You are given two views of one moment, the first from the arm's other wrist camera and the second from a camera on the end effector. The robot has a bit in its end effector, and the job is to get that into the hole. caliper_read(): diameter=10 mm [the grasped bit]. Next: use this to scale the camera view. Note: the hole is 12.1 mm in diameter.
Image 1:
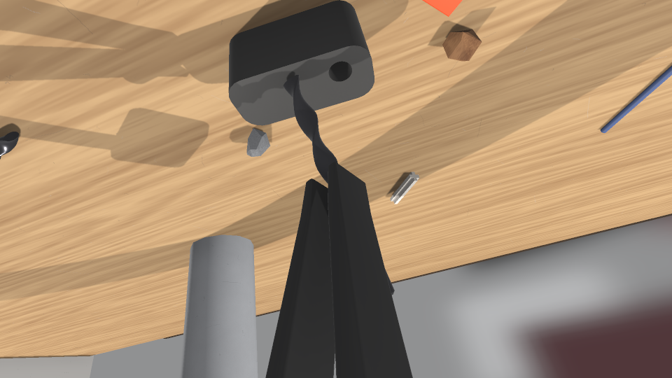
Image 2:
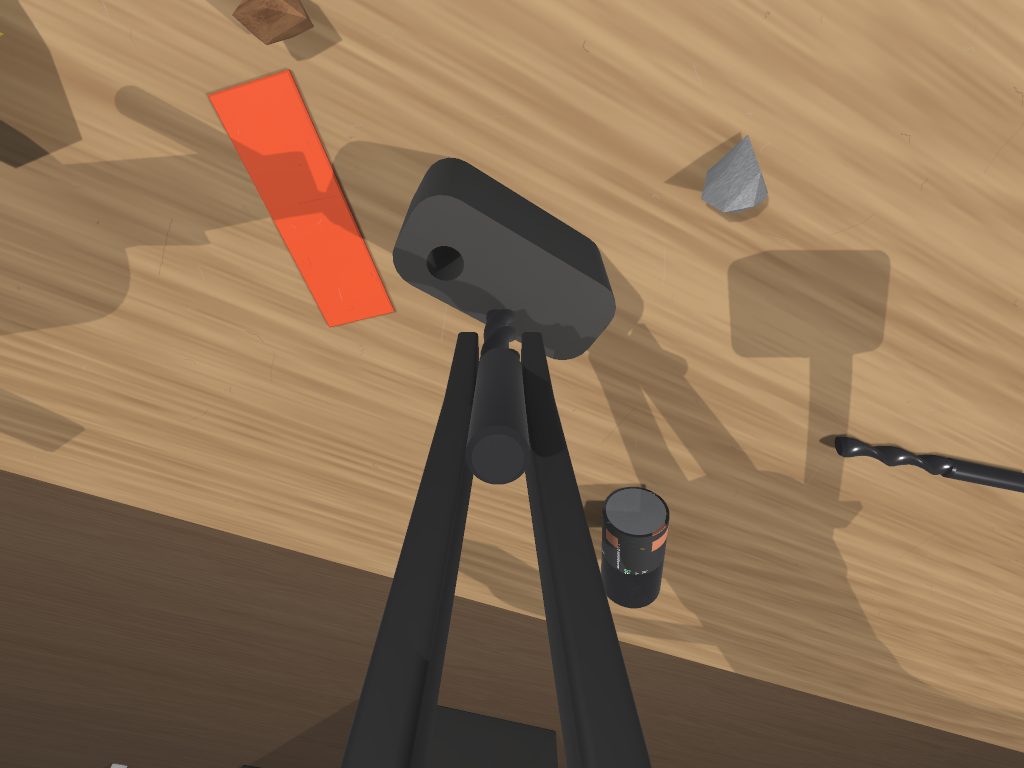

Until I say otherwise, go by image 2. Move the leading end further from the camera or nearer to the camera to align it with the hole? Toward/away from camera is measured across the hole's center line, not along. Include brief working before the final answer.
Image 2: leading end at [501, 316], hole at [445, 263]
Image 1: leading end at [291, 81], hole at [340, 71]
Let g be the gap along the axis, d the offset away from image 2's camera, and s the offset to the right in image 2
s ≈ 19.7 mm
In image 2 it looks 13.1 mm out along the axis: 0.44 g + 0.89 d - 0.11 s = 13.1
In image 1 it looks -2.5 mm out along the axis: 0.64 g - 0.69 d + 0.34 s = -2.5
Solving: g = 2.7 mm, d = 15.8 mm
Answer: Nearer
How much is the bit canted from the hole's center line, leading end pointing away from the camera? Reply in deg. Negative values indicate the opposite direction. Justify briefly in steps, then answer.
If it were straight, the bit would be seen about 30° from end-on
It's seen about 11° from end-on
Its rear end leans 30 - 11 = 19° nearer to the camera, so its leading end points further from the camera
Answer: 19
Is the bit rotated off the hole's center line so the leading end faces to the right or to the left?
Right
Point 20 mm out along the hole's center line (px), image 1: [347, 99]
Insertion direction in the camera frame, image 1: [-0.17, -0.86, 0.49]
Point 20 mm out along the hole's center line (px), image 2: [439, 293]
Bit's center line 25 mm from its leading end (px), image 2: [500, 333]
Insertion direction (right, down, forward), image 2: [0.00, -0.60, 0.80]
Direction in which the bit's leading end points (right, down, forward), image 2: [0.00, -0.31, 0.95]
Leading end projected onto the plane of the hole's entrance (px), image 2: [501, 312]
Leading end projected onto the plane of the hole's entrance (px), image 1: [290, 77]
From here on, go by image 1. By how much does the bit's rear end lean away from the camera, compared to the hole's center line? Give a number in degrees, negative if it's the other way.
15
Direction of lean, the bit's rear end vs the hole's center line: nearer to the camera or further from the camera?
Further
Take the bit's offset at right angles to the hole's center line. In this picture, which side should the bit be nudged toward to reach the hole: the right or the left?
It should be nudged toward the right.
